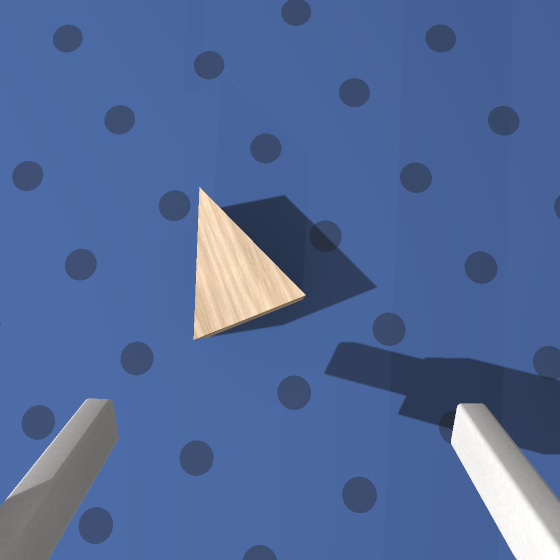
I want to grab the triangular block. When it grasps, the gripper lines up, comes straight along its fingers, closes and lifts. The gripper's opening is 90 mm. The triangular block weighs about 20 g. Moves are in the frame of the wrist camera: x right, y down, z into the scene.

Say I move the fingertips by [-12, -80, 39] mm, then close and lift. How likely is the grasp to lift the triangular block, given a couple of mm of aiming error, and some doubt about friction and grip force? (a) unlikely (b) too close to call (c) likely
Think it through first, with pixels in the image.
Open fingertips: [130, 164] and [373, 165]
Their height above the table: 33 mm
Way in: clear.
Between the pads: nothing. They close 3 mm to the side of it.
Answer: a

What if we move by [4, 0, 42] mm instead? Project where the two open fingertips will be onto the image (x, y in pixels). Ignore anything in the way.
[173, 379] and [412, 381]

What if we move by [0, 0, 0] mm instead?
[116, 420] and [453, 424]

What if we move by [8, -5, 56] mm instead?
[192, 358] and [411, 361]

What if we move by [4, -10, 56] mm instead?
[184, 345] and [402, 348]

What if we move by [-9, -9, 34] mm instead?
[130, 360] and [383, 363]

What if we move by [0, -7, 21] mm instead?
[143, 376] and [424, 379]

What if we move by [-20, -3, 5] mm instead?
[52, 401] and [371, 405]
